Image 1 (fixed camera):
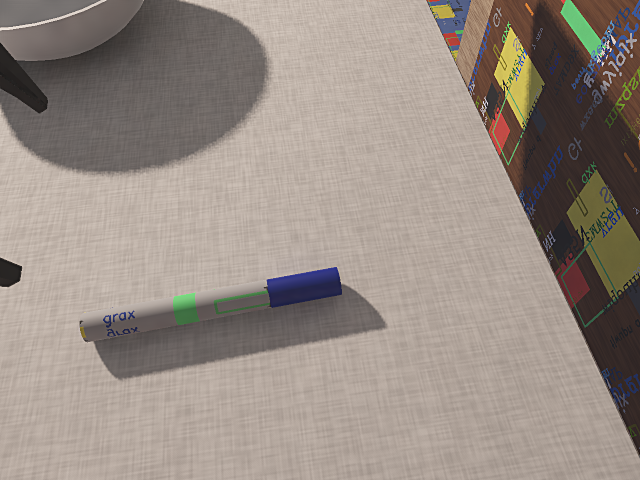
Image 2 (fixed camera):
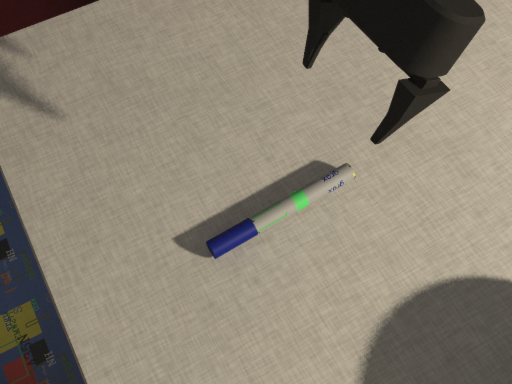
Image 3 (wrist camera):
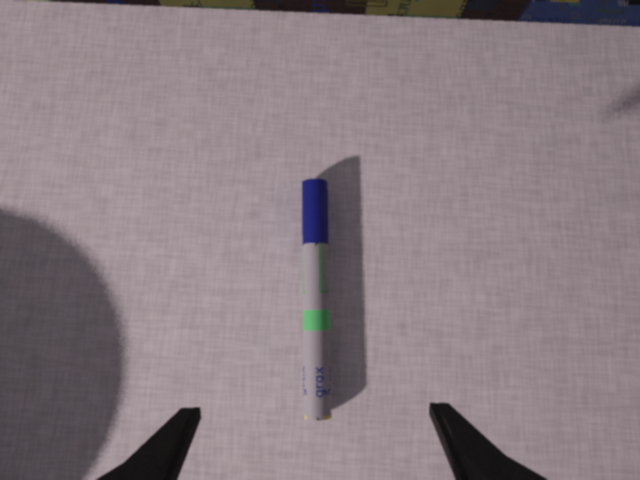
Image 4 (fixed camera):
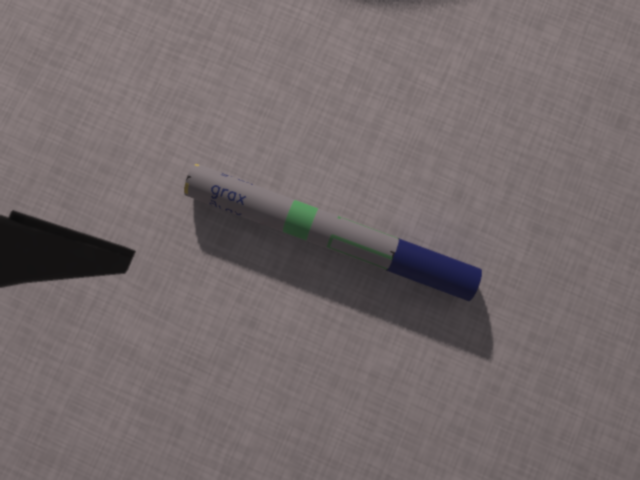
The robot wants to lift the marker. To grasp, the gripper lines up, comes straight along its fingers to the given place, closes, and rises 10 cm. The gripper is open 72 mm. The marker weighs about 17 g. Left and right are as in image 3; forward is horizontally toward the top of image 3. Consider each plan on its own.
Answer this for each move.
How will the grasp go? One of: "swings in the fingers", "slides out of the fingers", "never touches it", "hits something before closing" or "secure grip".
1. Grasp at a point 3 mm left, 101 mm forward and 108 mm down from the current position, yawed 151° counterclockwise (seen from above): slides out of the fingers
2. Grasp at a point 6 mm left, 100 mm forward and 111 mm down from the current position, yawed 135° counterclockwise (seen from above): slides out of the fingers
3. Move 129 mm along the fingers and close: secure grip
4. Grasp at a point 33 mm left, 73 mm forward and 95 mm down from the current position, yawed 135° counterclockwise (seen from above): never touches it
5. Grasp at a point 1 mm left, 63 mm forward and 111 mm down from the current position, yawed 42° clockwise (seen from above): slides out of the fingers
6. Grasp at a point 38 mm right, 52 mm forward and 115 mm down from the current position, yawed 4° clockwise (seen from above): hits something before closing
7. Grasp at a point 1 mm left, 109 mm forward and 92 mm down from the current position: never touches it
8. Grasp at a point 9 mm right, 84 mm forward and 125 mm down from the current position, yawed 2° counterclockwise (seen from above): hits something before closing
